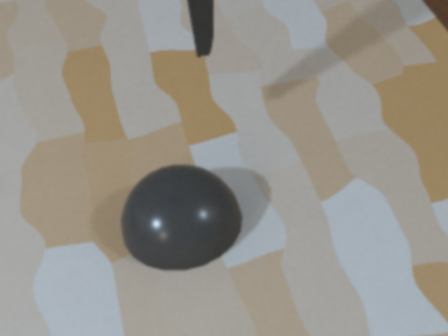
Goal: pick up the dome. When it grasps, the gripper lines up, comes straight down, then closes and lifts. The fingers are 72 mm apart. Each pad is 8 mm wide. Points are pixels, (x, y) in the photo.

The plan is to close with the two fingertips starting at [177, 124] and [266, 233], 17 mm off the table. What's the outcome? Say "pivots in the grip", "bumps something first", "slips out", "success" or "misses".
slips out
